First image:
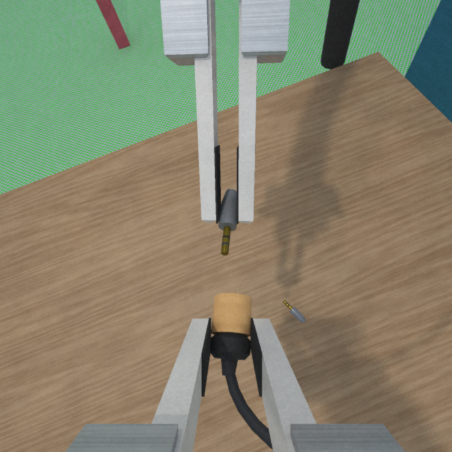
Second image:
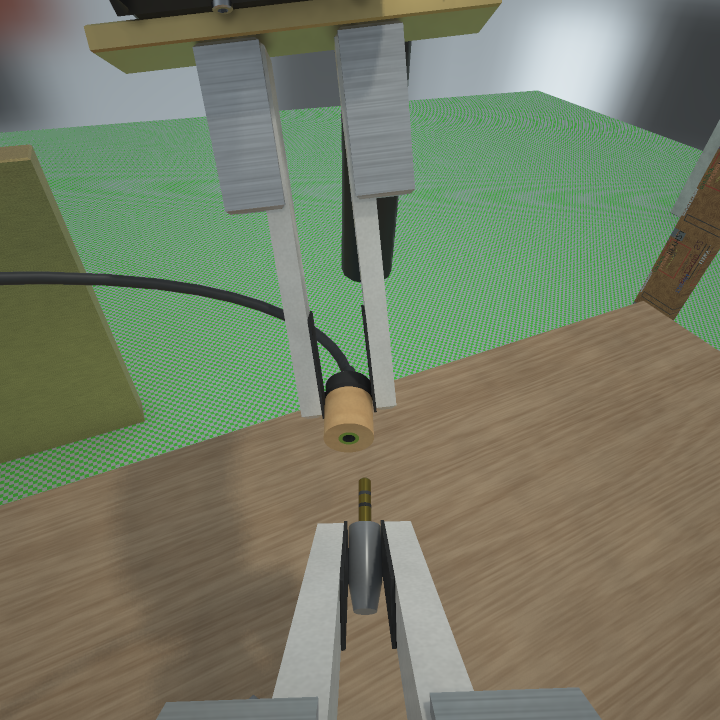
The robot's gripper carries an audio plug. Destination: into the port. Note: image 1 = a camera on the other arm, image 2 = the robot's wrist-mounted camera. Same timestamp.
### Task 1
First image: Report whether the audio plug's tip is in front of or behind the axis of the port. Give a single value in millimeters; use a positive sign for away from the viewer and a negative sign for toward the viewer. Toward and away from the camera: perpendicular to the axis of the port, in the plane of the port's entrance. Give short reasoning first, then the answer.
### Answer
The first image: tip at (224, 254), port at (233, 298)
The second image: tip at (364, 479), port at (348, 438)
Let g be the gap along the axis, d the offset away from the first image's camera, and s the offset to the right in the first image
s ≈ -5.0 mm
In the first image it looks 18.6 mm out along the axis: 0.97 g - 0.23 d = 18.6
In the second image it looks 11.6 mm out along the axis: 0.82 g + 0.56 d + 0.07 s = 11.6
Solving: g = 18.0 mm, d = -5.0 mm
Final answer: -5.0

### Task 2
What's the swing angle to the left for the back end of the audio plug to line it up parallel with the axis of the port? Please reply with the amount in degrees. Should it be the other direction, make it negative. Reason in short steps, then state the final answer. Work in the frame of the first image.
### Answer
Tip at (224, 254)
30 mm back along its center line: (230, 198)
If it were straight, that would be at (228, 198)
The difference has a component of 1.7 px to the right
At about 2.02 px/mm, that's 1.7 / 2.02 = 0.8 mm
Its back end leans asin(0.8 / 30) = 2° that way, so its tip points to the left
Final answer: +2

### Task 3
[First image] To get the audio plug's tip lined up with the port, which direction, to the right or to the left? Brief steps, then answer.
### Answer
Tip at (224, 254), port at (233, 298)
Gap along the axis ≈ 17.9 mm
Pushed straight in, it lands at (221, 294)
Its miss has a component of 11.8 px to the left
Scale that way ≈ 2.35 px/mm
Offset = 11.8 / 2.35 = 5.0 mm
Final answer: Right
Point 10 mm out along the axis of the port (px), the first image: (234, 275)
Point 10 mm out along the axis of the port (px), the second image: (349, 465)
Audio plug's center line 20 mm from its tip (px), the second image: (365, 550)
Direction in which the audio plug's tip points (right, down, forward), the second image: [0.00, -0.73, 0.68]
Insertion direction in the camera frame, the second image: [-0.03, -0.72, 0.69]
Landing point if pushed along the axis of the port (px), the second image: (362, 428)

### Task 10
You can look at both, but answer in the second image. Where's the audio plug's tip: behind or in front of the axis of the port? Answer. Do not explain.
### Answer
In front

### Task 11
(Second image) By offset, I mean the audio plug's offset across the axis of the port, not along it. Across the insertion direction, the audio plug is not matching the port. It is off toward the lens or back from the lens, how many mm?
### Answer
Toward the lens, 5.4 mm.
